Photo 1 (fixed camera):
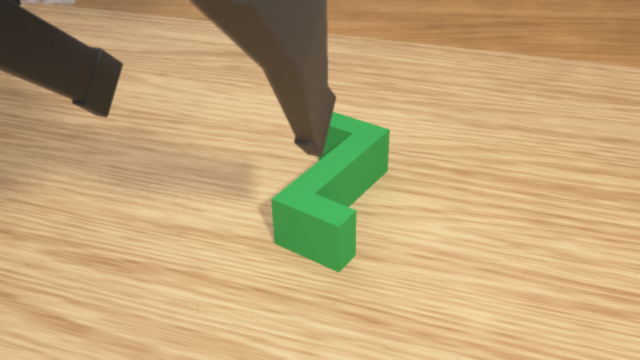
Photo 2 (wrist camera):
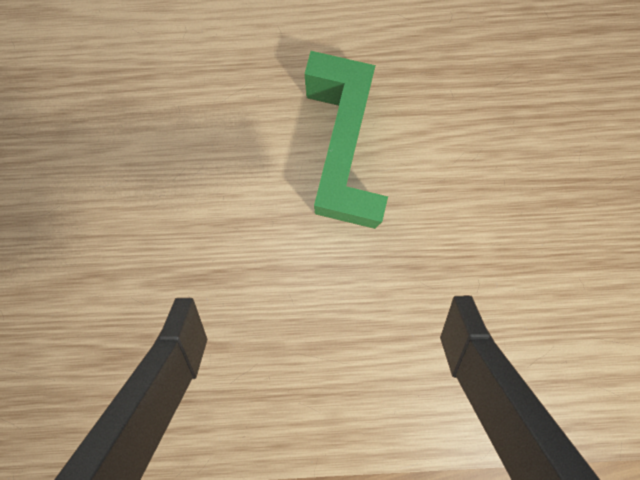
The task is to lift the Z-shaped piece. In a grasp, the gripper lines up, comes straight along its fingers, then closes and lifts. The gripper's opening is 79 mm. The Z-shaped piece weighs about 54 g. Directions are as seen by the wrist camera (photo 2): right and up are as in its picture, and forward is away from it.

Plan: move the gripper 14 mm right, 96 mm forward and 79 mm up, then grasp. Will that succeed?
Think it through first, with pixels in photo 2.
Open fingertips: (279, 150) and (411, 149)
Their height above the table: 20 mm
Way in: clear.
The fingers overlap it by 21 mm from their tips.
Width at the pads: 19 mm
Once gripped, the pads press on it head-on.
Weight: about 54 g
Center of mass: (344, 143)
The pads can hold that.
Answer: Yes.

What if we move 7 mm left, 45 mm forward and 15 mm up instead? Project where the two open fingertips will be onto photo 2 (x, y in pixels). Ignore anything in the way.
(220, 263) and (394, 262)

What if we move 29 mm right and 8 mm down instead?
(290, 345) and (534, 343)
